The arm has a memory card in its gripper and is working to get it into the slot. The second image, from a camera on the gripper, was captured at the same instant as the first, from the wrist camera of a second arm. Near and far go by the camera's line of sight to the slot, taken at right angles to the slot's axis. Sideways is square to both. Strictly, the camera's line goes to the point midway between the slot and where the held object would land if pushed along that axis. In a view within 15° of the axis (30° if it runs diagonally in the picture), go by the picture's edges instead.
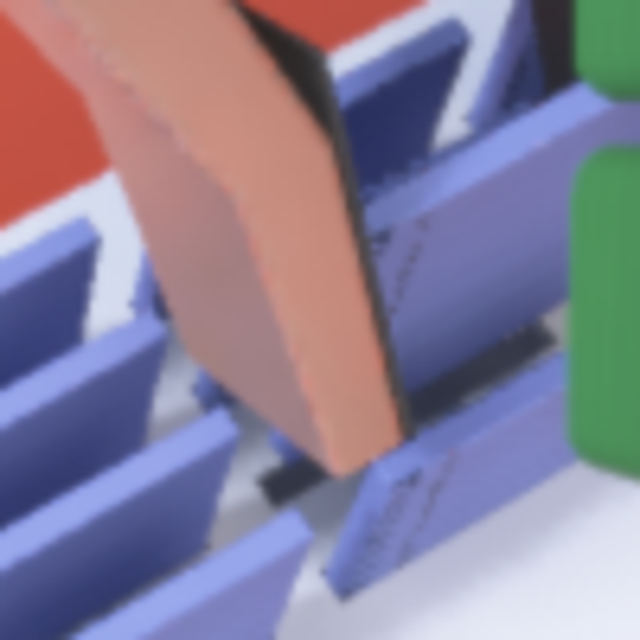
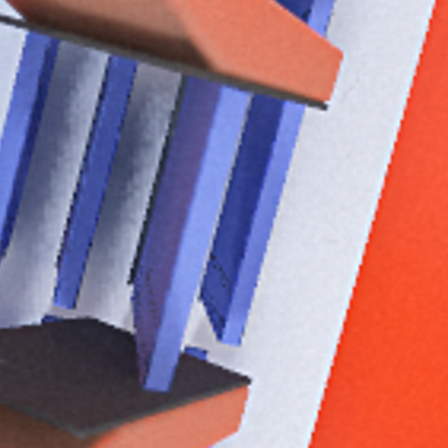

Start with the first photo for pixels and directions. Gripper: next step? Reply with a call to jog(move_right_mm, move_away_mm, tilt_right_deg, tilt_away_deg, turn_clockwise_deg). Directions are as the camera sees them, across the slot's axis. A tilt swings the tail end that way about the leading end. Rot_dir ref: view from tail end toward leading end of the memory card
jog(0.2, 0.1, 0, 0, 0)
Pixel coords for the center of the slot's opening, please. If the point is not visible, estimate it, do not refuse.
(408, 409)
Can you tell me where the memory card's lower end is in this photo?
(422, 369)
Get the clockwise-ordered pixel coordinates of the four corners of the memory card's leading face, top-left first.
(267, 442), (553, 276), (572, 299), (285, 467)
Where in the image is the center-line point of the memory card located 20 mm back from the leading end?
(479, 232)
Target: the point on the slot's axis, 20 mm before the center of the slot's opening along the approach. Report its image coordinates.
(464, 281)
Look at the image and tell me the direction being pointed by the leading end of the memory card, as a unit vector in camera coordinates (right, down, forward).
[-0.03, 0.48, 0.88]
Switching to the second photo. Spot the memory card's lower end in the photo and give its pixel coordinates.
(170, 188)
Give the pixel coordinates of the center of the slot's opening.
(167, 179)
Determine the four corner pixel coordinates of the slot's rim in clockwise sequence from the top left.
(184, 65), (208, 72), (151, 290), (126, 284)
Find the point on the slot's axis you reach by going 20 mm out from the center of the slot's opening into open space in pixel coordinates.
(181, 204)
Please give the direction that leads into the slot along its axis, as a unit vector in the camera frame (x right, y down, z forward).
[-0.18, -0.16, 0.97]
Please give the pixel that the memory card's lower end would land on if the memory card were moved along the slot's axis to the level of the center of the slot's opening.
(166, 181)
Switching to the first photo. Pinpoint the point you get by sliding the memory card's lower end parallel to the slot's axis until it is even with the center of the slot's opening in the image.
(404, 410)
